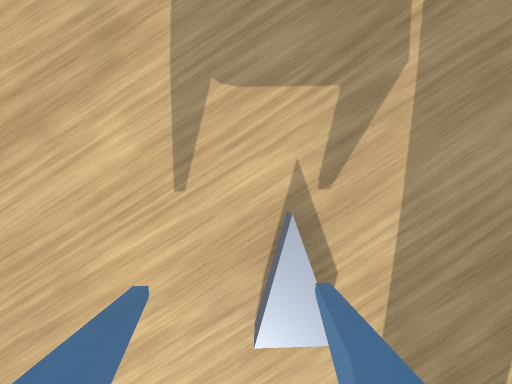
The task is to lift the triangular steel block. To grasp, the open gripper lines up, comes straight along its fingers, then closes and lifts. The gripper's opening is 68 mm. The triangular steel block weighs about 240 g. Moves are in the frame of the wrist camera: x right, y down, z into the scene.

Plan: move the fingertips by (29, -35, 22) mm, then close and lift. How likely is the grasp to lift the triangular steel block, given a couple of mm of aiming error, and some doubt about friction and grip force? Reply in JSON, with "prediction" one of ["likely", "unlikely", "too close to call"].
{"prediction": "too close to call"}
